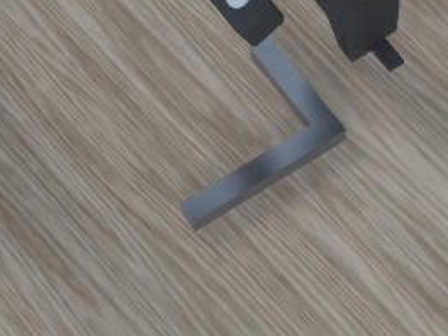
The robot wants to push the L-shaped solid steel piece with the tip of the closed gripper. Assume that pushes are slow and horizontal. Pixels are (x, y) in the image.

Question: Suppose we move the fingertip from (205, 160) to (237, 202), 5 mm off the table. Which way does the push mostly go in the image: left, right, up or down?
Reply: down

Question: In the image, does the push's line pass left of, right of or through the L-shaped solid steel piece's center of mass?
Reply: Left of it

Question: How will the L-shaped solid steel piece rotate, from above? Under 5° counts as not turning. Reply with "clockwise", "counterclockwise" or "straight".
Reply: counterclockwise
